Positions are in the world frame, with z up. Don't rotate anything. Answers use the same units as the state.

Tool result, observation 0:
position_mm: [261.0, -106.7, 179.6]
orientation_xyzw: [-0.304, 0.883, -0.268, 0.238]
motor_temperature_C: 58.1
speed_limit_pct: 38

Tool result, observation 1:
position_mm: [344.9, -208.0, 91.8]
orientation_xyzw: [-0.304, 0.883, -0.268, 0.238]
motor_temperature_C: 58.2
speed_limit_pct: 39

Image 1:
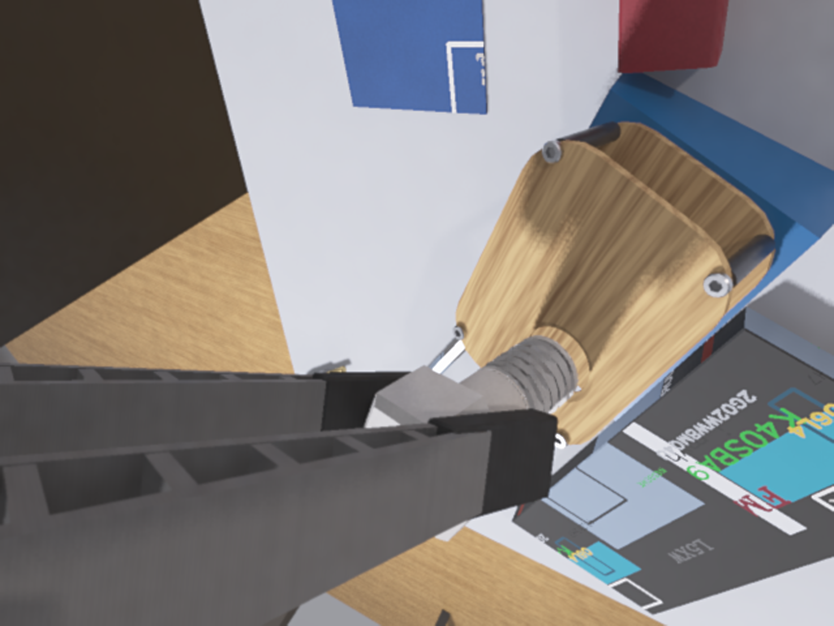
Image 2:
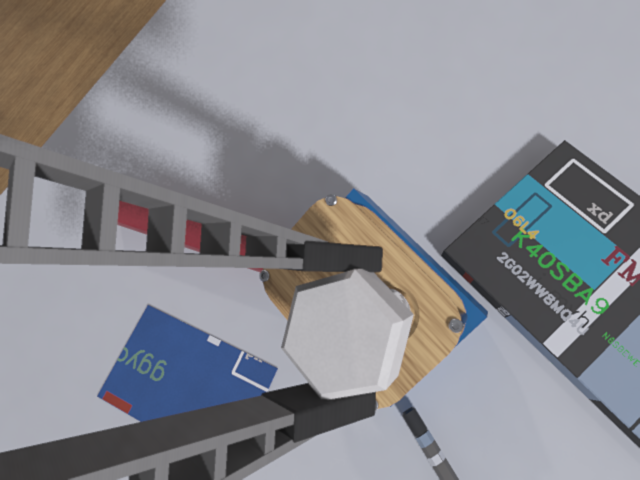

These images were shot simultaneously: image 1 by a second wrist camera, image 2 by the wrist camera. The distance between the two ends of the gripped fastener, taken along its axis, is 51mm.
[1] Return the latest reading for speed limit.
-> 39%
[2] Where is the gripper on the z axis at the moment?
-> 91.8 mm
